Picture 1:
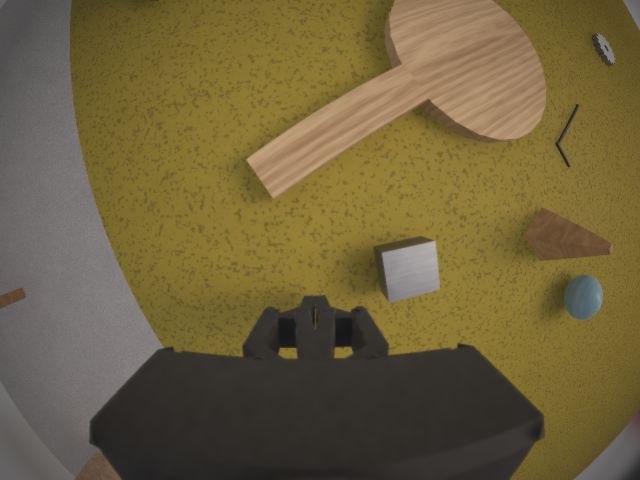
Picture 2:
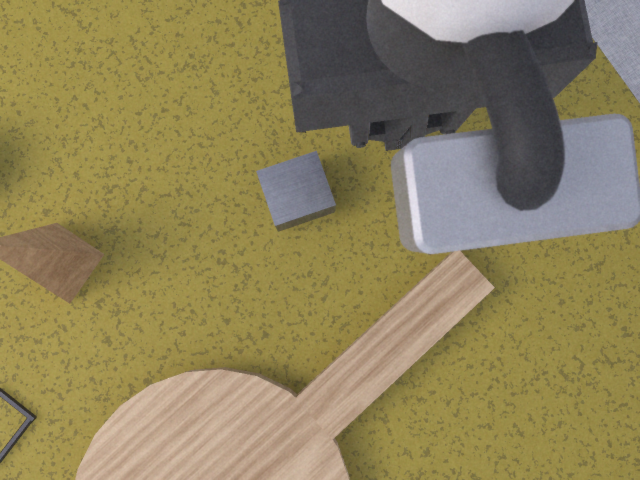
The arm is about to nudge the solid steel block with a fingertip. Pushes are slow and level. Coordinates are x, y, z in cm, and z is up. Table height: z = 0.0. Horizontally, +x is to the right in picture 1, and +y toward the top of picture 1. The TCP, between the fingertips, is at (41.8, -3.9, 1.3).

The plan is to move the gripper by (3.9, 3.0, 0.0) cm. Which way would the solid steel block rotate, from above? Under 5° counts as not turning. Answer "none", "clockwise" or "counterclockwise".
clockwise

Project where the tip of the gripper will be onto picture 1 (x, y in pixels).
(384, 256)

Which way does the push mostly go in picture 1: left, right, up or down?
right

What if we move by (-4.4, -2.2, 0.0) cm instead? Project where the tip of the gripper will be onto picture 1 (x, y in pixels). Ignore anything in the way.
(243, 339)

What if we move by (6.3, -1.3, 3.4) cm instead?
(440, 351)

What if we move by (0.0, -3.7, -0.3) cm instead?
(315, 358)
